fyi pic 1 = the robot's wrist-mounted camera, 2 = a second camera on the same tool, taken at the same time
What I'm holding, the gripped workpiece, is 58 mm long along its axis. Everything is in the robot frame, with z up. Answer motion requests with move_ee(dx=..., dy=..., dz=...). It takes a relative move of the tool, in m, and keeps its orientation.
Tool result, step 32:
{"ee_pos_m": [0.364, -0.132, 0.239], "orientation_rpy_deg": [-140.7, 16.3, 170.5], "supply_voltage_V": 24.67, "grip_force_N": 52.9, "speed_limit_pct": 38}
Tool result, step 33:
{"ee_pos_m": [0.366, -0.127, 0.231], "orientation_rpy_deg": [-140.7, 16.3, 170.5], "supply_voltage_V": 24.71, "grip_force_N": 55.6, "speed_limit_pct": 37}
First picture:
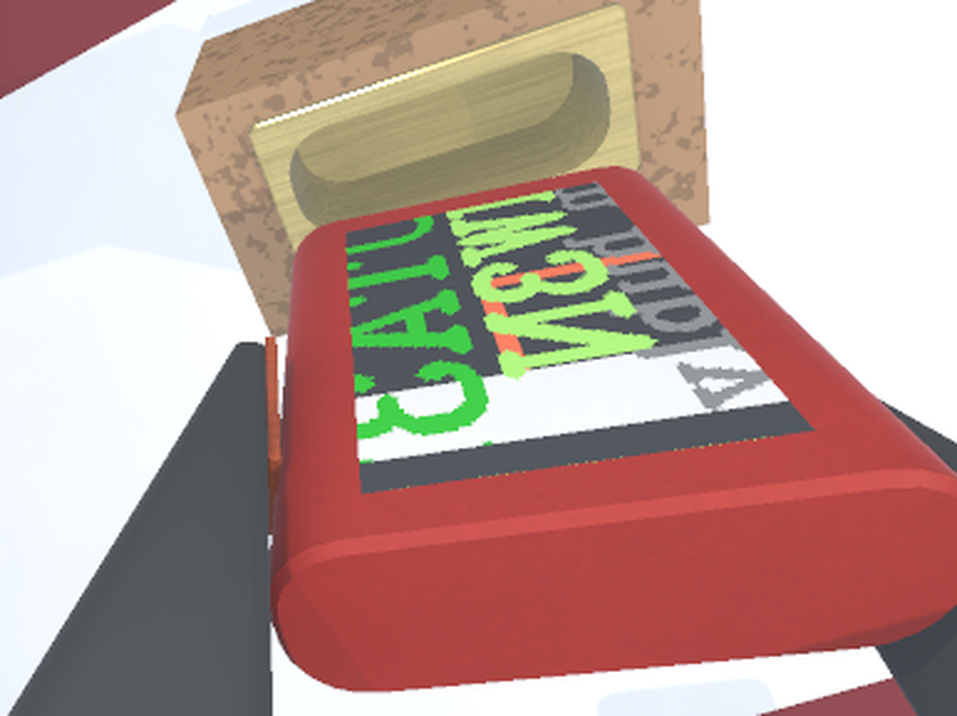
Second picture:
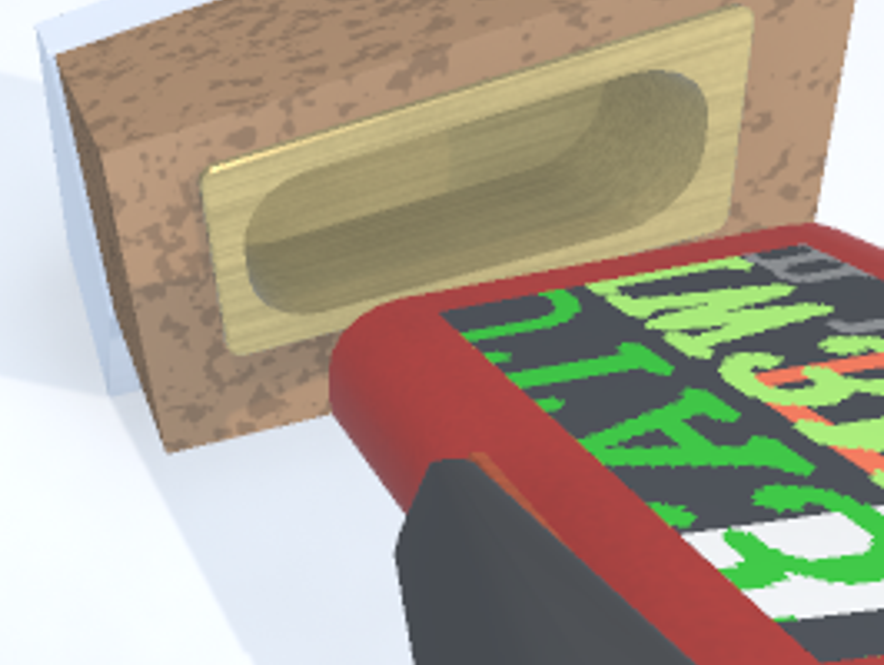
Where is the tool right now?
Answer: [0.366, -0.127, 0.231]
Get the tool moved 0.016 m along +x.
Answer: move_ee(dx=0.016, dy=0.000, dz=0.000)
